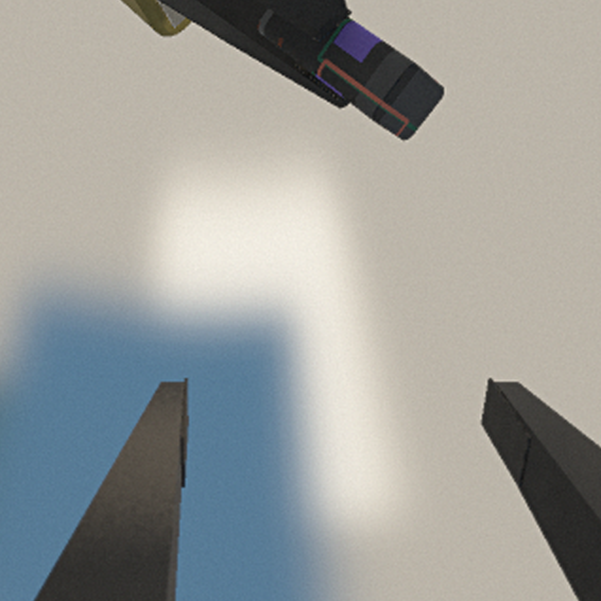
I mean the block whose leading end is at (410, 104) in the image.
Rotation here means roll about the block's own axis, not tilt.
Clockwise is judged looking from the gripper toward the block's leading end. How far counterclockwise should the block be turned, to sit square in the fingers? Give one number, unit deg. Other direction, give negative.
21
